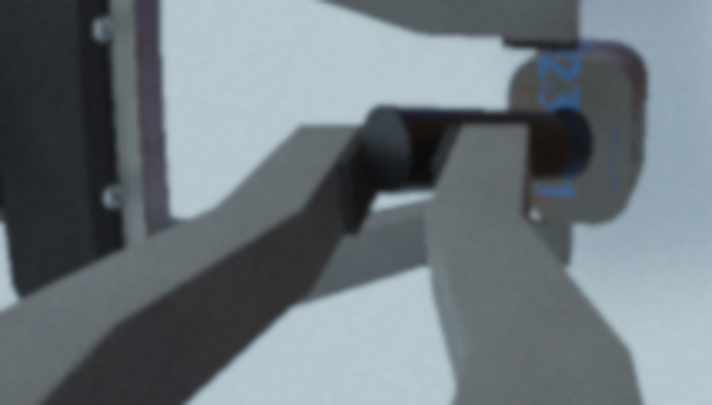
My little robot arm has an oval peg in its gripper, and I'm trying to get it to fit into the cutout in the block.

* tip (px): (547, 146)
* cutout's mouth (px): (566, 144)
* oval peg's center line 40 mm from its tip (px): (410, 149)
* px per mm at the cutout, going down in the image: 5.3
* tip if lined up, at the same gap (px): (551, 163)
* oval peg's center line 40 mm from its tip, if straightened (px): (487, 222)
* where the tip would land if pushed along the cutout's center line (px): (562, 127)
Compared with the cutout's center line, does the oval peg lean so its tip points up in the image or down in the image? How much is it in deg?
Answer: down, 13 deg
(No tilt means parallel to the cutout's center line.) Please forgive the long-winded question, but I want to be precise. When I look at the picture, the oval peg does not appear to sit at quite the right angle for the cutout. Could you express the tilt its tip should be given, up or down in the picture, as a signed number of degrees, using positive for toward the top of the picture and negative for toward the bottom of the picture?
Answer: +13°
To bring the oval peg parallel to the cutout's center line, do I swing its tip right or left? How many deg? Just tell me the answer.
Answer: left, 17 deg
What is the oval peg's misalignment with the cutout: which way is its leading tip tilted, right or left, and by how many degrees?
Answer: Right, 17 degrees
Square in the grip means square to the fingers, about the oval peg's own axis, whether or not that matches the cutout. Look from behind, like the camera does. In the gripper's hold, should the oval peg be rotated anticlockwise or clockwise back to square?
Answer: It should be rotated clockwise by 10 degrees.
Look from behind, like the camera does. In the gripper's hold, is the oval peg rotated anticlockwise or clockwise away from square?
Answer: It's rotated anticlockwise by 10 degrees.
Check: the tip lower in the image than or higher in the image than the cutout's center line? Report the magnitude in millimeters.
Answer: higher, 3.1 mm
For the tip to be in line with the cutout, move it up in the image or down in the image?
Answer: down
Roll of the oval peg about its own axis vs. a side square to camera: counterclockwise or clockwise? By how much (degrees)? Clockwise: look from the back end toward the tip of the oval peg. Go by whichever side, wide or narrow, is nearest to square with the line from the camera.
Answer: counterclockwise, 8 deg
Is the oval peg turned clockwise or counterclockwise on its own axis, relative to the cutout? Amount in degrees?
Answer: counterclockwise, 16 deg
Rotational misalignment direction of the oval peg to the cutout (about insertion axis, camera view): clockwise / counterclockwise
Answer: counterclockwise
